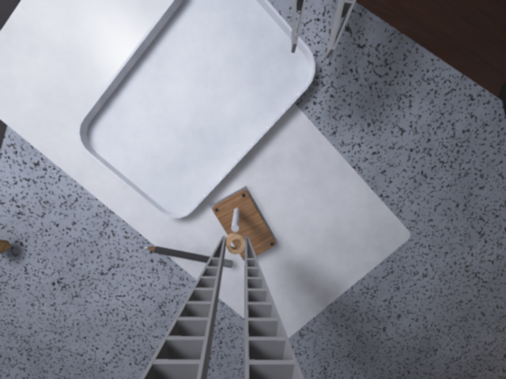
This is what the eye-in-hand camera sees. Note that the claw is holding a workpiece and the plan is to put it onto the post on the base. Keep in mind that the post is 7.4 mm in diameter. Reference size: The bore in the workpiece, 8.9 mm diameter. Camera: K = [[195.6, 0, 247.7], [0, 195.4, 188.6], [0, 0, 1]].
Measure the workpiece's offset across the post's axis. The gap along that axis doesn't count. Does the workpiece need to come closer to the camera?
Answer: Yes.
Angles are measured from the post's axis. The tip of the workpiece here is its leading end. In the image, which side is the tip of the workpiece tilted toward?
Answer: Left
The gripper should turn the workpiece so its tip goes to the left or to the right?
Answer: So the tip goes to the right.
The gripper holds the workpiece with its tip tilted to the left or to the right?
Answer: The tip is tilted to the left.
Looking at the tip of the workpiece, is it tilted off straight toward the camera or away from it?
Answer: Away
